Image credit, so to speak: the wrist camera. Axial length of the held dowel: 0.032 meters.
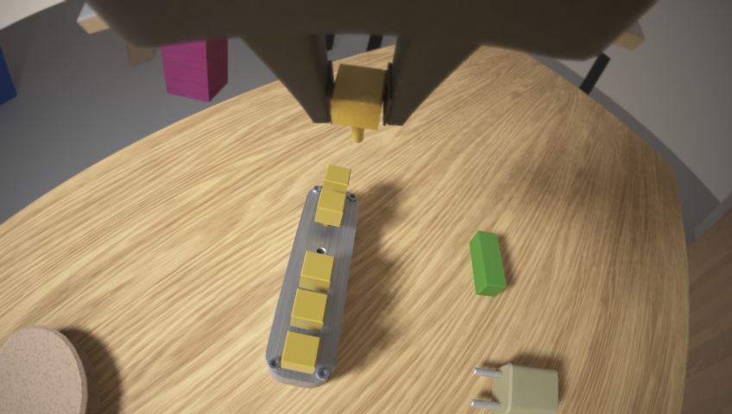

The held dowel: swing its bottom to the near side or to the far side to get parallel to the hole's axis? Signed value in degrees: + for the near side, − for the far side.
23

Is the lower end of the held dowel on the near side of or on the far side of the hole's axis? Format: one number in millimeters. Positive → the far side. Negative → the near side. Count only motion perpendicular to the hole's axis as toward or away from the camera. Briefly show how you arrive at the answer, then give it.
Bottom at (357,137), hole at (320,252)
Gap along the axis ≈ 86.0 mm
Pushed straight in, it lands at (326,256)
Its miss has a component of 3.4 px to the near side
Scale that way ≈ 1.51 px/mm
Offset = 3.4 / 1.51 = 2.3 mm
=> -2.3

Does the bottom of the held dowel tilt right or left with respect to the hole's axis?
Right
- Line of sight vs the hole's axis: 32°
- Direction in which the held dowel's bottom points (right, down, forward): [-0.01, 0.32, 0.95]
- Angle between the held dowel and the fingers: 10°
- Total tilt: 24°
